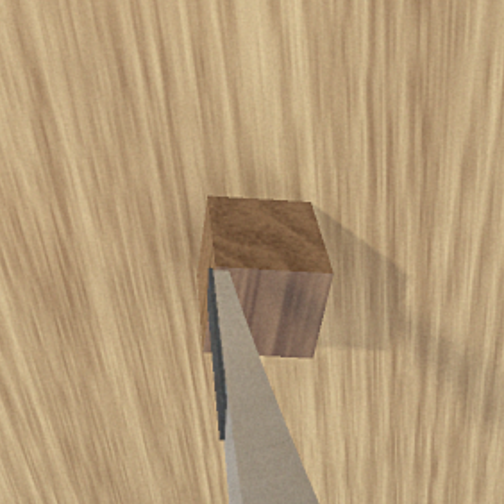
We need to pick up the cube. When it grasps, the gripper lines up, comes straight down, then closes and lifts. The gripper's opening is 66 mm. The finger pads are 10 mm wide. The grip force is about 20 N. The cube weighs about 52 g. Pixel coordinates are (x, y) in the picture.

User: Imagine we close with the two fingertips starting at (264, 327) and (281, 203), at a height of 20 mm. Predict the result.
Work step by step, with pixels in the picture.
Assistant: Way in: clear.
The fingers overlap it by 25 mm from their tips.
Width at the pads: 44 mm
Once gripped, the pads press on it head-on.
Weight: about 52 g
Center of mass: (258, 274), 6 mm horizontally from the middle of where it's gripped
The pads can hold that.
Answer: It's held firmly, and lifts cleanly.
